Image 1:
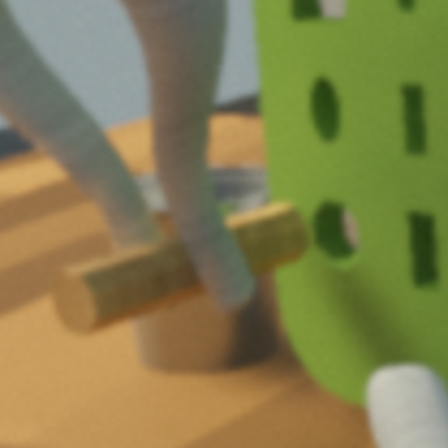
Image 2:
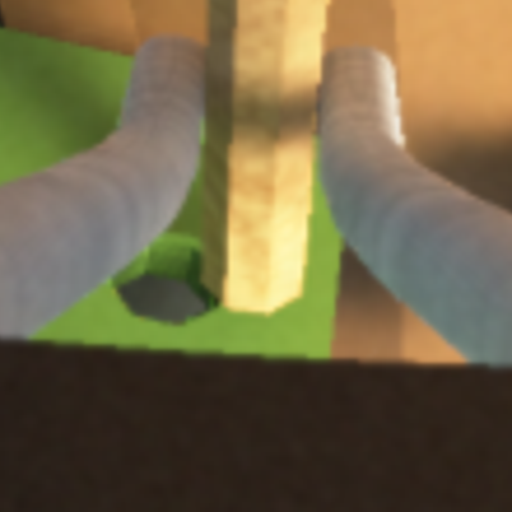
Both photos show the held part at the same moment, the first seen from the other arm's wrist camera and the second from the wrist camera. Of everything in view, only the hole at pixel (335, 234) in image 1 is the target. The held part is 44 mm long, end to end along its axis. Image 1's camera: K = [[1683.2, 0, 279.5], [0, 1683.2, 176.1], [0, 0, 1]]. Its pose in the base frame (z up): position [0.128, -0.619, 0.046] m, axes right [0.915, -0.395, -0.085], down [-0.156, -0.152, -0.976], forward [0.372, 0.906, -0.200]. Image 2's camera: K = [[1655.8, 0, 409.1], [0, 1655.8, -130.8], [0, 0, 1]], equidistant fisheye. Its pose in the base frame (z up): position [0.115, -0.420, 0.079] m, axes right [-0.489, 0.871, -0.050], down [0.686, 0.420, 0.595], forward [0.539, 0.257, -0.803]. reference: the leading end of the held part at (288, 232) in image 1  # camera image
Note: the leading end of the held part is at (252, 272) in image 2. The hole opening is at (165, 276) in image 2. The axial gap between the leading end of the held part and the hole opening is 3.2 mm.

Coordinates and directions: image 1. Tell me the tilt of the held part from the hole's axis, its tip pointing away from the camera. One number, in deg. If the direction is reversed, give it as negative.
7

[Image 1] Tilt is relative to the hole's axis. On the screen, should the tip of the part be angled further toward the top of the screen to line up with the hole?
No

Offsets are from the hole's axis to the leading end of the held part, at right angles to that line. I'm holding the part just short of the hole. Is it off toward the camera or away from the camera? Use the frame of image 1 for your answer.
It's off away from the camera.

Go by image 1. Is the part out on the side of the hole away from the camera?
Yes

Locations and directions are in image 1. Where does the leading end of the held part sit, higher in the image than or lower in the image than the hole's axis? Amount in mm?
2.3 mm higher

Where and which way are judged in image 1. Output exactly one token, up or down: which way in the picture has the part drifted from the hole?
up
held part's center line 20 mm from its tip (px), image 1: (197, 262)
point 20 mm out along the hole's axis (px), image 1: (234, 263)
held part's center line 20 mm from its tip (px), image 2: (261, 121)
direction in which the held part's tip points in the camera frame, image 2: [-0.10, 0.79, 0.60]
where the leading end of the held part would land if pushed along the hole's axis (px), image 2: (247, 293)
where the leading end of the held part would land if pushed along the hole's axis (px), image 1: (303, 228)
